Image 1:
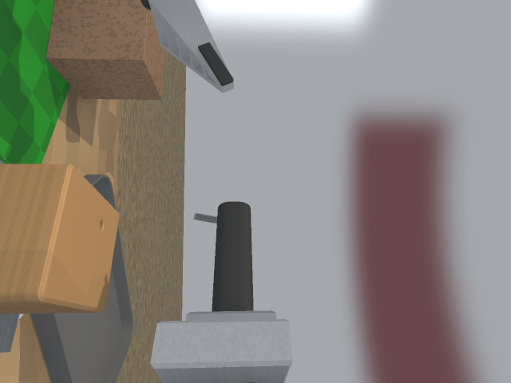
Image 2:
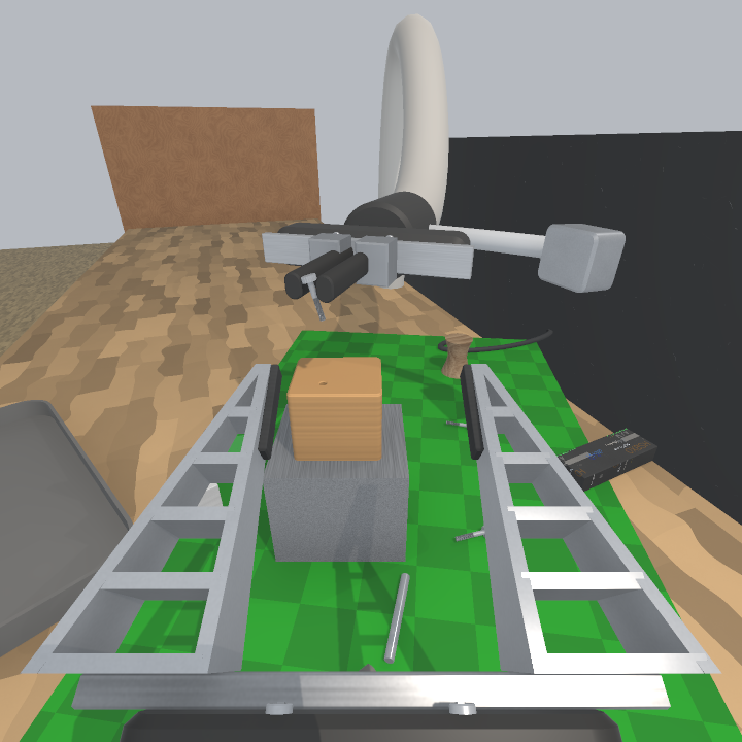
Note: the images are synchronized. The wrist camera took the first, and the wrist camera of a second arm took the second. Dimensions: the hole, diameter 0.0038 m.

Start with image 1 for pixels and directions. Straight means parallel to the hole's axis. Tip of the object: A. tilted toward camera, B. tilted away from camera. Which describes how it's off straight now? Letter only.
A
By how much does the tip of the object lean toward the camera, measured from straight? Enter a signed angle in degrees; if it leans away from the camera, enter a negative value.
13°
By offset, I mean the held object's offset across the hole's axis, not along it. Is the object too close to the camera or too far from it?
Too close
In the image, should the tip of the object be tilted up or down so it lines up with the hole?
down
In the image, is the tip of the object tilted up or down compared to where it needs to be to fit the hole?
up
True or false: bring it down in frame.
True
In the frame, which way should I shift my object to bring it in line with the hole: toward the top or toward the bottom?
bottom
